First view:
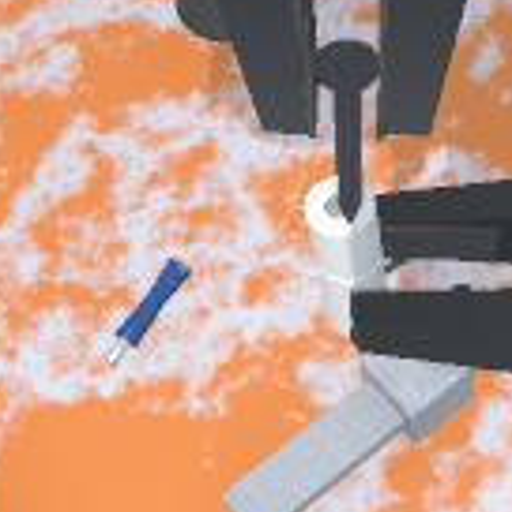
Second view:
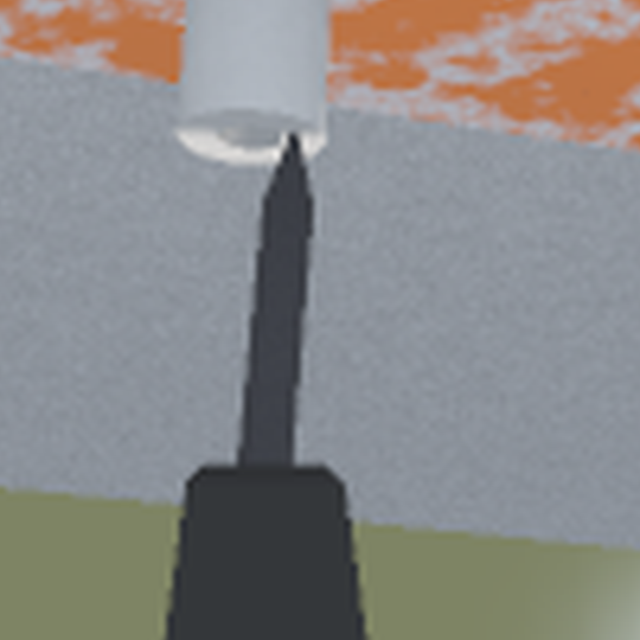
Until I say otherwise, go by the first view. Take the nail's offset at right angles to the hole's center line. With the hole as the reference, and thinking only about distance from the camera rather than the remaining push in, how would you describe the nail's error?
Closer to the camera than the target
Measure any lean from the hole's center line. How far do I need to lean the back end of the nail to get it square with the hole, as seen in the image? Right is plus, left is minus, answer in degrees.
-5°
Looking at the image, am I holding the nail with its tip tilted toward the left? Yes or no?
Yes
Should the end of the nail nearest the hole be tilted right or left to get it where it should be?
right
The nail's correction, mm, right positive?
-1.0 mm
